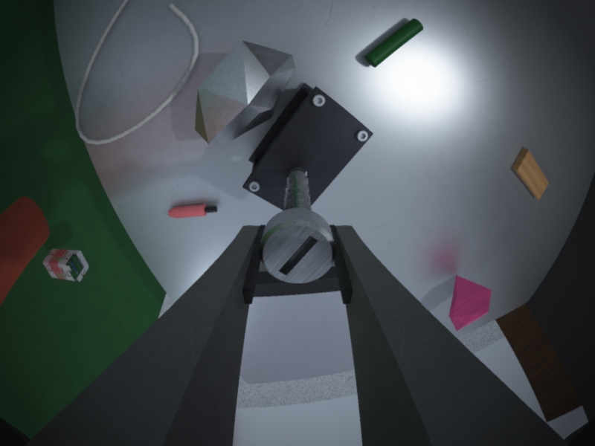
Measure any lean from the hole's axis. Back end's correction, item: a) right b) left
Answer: a

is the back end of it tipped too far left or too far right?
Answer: left

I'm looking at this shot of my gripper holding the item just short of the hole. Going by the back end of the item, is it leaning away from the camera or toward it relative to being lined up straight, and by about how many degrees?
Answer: Toward the camera, 9°

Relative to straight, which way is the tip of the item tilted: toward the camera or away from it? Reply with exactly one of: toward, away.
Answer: away
